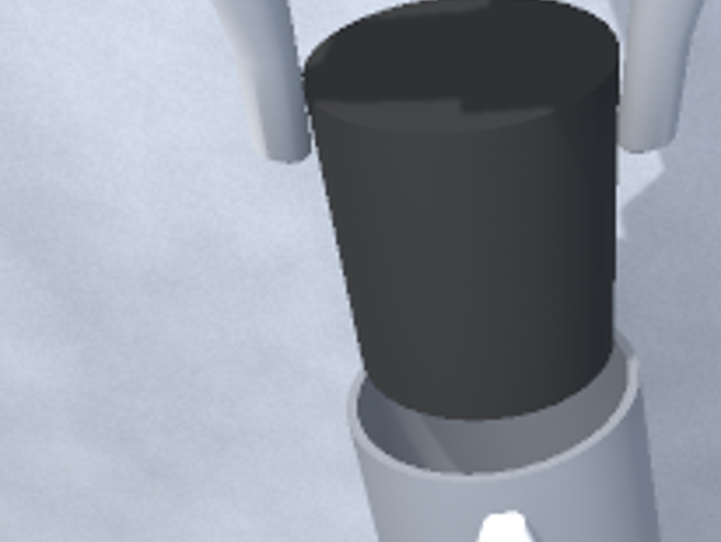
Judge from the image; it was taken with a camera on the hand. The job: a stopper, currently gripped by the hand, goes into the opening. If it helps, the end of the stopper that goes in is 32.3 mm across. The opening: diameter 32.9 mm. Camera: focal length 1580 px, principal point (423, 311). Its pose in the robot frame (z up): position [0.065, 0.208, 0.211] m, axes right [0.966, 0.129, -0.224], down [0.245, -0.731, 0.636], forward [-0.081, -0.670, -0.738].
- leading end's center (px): (487, 341)
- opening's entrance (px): (491, 384)
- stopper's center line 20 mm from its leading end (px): (473, 199)
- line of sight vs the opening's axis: 54°
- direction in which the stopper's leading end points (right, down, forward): [0.10, 0.82, 0.56]
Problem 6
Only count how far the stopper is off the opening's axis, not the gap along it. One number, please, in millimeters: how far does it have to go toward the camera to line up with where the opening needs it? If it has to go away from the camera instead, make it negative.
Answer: +3.8 mm
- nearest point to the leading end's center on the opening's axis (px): (486, 360)
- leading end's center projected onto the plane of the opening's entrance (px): (491, 365)
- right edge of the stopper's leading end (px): (612, 326)
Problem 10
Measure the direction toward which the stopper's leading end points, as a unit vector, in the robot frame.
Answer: [0.25, -0.96, 0.09]
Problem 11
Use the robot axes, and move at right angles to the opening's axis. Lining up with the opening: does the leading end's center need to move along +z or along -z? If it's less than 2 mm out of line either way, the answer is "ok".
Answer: +z
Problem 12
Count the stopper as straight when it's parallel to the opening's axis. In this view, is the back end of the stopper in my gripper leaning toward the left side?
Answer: No
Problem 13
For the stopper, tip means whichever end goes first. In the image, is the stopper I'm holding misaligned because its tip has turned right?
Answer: No
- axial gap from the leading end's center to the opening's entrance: 3.6 mm
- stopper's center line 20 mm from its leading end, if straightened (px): (460, 200)
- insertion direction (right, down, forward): [0.17, 0.82, 0.55]
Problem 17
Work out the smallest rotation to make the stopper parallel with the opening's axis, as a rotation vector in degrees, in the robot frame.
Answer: [1, 1, 4]
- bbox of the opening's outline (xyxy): [357, 306, 628, 474]
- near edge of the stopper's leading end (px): (501, 418)
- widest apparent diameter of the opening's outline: 274 px
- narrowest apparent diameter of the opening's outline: 163 px
